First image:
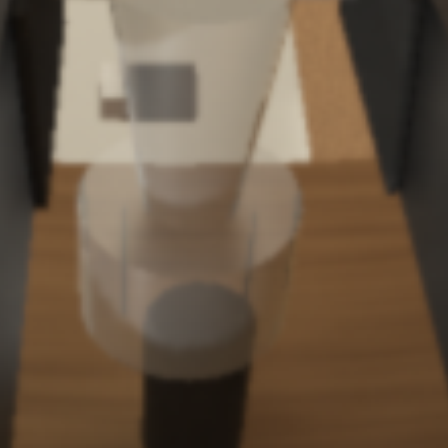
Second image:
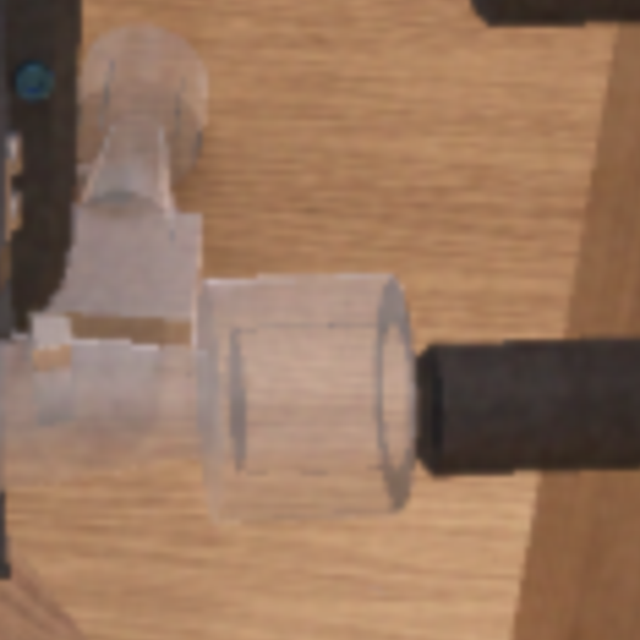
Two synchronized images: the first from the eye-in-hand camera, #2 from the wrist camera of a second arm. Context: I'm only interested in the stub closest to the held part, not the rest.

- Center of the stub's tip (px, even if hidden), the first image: (200, 317)
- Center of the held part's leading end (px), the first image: (184, 303)
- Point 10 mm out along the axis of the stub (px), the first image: (204, 264)
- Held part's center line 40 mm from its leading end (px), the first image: (199, 40)
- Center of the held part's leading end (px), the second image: (395, 395)
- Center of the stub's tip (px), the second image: (421, 411)
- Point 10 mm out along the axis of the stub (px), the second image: (320, 415)
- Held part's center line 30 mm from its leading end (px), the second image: (86, 408)
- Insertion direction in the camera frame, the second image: [0.99, -0.06, 0.12]
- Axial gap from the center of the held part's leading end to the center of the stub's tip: 3 mm
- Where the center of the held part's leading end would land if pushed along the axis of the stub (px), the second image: (423, 394)
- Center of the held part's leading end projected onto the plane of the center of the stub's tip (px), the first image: (183, 317)

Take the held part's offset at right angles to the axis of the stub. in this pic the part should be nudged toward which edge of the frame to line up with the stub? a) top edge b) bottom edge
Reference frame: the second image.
b

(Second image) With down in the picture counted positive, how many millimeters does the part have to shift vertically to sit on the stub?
2 mm
